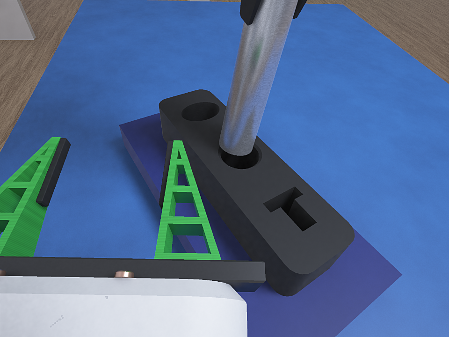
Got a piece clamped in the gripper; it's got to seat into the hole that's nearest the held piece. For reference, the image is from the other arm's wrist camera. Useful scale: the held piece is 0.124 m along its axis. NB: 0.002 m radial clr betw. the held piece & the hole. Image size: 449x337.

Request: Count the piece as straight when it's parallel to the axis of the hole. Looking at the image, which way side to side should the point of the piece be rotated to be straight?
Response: Right
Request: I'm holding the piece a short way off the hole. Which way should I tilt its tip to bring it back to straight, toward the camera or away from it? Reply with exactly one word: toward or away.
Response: away
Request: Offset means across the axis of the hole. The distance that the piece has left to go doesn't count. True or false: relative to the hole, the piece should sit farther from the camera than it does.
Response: False
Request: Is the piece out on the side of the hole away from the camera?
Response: Yes
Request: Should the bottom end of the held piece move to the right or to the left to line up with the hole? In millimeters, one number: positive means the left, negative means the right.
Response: -4.4
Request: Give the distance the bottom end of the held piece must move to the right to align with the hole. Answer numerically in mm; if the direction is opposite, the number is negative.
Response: 4.4
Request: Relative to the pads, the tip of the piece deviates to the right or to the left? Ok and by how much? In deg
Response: left, 9°
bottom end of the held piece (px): (235, 145)
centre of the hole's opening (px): (240, 152)
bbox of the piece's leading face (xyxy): [219, 135, 252, 155]
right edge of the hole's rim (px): (259, 155)
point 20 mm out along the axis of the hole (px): (243, 133)
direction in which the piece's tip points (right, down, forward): [-0.18, 0.75, 0.63]
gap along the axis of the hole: 2.5 mm
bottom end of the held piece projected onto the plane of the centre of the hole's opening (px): (235, 147)
